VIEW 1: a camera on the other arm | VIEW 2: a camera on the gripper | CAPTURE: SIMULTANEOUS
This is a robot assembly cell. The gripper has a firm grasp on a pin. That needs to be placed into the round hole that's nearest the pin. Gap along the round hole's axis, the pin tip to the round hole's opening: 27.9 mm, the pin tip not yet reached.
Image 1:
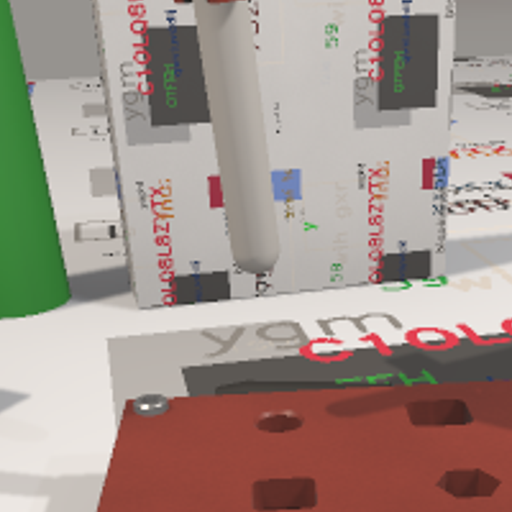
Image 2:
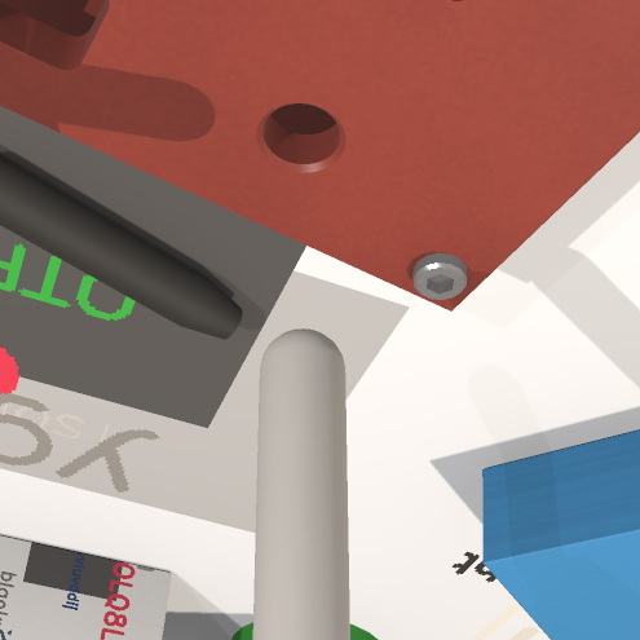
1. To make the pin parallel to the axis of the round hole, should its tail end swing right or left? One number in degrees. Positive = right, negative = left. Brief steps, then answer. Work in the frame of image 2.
Tip at (302, 338)
30 mm back along its center line: (301, 621)
If it were straight, that would be at (275, 615)
The difference has a component of 26.6 px right
At about 11.95 px/mm, that's 26.6 / 11.95 = 2.2 mm
Its tail end leans asin(2.2 / 30) = 4° that way, so its tip points left
So: -4

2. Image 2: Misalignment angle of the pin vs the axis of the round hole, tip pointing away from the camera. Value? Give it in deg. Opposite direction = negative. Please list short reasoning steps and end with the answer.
If it were straight, the pin would be seen about 50° from end-on
It's seen about 52° from end-on
Its tail end leans 52 - 50 = 2° away from the camera, so its tip points towards the camera
So: -2
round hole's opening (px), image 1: (279, 421)
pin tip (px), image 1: (259, 272)
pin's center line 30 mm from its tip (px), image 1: (231, 76)
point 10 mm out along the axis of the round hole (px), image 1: (276, 370)
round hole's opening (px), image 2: (301, 138)
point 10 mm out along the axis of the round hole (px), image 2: (293, 204)
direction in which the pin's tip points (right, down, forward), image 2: [0.00, -0.86, 0.51]
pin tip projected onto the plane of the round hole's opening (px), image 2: (322, 139)
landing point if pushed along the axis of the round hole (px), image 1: (268, 424)
